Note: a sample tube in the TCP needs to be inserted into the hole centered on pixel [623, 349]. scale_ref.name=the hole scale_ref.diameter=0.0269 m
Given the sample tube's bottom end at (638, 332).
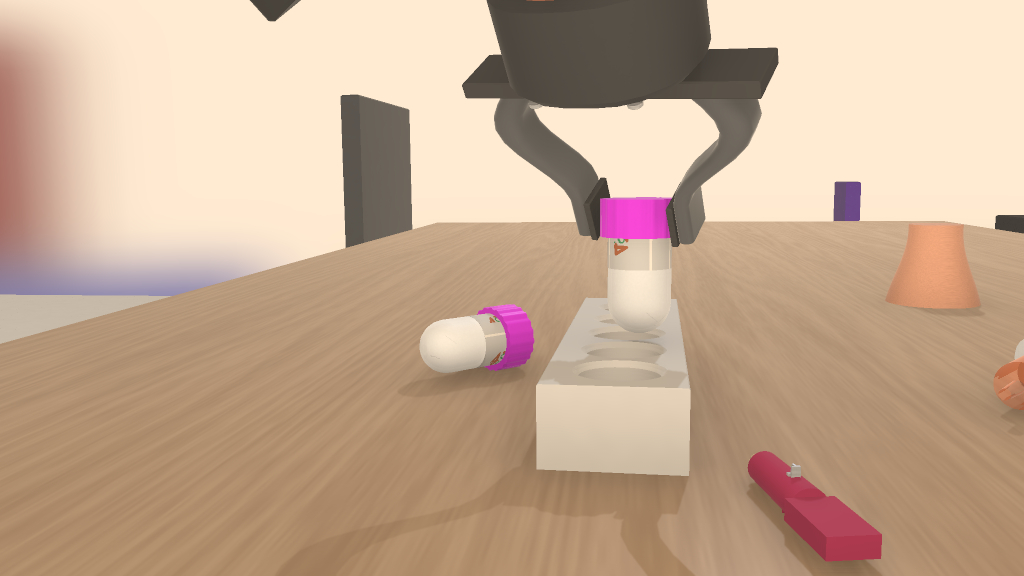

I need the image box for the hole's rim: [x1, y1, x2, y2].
[586, 342, 660, 357]

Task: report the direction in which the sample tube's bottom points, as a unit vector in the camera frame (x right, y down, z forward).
[0.01, 0.99, 0.13]

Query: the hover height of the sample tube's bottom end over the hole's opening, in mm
3.5 mm

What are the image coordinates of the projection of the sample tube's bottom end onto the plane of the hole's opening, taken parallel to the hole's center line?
(638, 341)

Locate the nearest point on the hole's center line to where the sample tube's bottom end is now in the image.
(623, 339)

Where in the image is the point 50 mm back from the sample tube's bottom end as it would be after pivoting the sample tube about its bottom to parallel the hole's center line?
(640, 199)

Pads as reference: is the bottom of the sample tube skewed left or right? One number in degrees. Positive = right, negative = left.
3

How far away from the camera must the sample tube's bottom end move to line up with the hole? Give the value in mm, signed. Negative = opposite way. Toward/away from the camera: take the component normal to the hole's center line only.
-16.3

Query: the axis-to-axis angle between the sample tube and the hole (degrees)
0 deg
